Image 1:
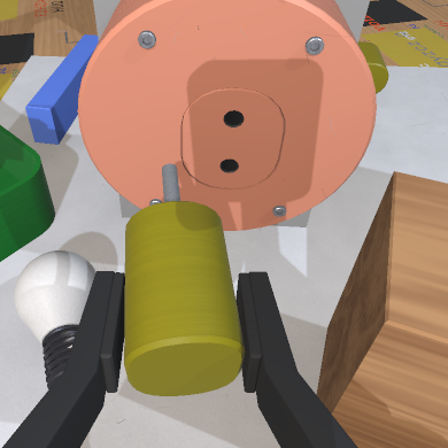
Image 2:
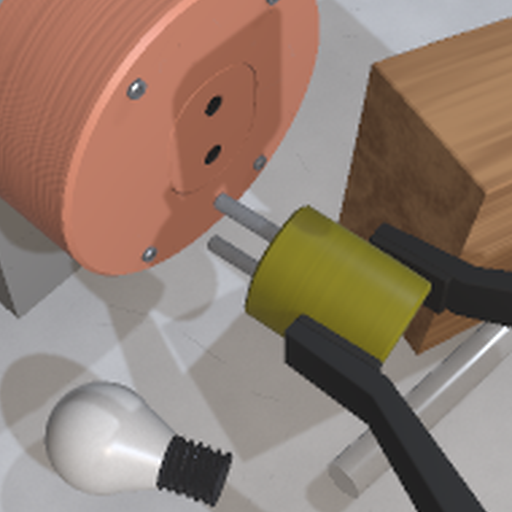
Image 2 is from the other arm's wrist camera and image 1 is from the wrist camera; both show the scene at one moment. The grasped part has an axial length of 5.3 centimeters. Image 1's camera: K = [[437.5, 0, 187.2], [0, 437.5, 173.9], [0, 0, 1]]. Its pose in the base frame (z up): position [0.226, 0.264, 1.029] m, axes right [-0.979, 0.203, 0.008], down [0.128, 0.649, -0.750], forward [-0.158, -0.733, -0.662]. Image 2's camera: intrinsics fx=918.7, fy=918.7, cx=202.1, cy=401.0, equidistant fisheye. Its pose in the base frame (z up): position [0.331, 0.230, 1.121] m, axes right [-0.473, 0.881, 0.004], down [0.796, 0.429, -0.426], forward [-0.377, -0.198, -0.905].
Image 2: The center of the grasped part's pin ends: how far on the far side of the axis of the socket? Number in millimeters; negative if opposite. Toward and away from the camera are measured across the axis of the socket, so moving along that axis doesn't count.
-5.1

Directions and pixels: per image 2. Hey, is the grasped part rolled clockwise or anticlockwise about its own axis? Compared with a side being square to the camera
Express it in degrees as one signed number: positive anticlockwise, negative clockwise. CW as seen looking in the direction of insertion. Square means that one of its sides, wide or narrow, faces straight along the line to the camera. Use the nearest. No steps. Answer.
-30.5

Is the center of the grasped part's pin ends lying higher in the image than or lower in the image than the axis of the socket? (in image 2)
lower

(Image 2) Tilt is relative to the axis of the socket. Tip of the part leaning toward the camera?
Yes

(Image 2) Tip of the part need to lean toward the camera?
No

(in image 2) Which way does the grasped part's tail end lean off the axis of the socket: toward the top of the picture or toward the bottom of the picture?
up

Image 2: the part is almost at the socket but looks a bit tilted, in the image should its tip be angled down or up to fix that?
its tip should be angled up.

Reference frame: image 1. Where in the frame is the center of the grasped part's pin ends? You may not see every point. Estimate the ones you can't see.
(169,189)

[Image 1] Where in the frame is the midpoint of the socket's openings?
(231,143)

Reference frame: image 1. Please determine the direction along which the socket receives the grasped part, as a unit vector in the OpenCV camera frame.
[0.07, -0.66, 0.75]

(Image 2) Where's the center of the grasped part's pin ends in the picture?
(214,221)

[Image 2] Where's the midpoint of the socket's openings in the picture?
(213,130)

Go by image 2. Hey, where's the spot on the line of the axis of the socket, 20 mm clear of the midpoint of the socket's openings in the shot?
(272,172)

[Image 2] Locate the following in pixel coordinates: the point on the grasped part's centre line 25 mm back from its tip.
(299,274)

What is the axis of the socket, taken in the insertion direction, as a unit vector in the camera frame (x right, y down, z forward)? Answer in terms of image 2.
[-0.72, -0.63, 0.29]

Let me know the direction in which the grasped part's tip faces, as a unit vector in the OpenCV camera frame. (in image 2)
[-0.82, -0.55, 0.15]

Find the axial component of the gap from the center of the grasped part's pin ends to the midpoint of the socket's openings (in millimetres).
17.5 mm

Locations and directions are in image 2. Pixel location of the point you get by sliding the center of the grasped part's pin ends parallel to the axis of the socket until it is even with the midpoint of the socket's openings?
(163,183)

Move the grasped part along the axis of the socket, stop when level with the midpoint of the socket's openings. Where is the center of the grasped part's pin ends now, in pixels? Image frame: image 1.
(175,153)

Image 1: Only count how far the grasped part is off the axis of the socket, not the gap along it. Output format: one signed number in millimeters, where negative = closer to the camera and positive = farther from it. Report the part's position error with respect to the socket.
5.5
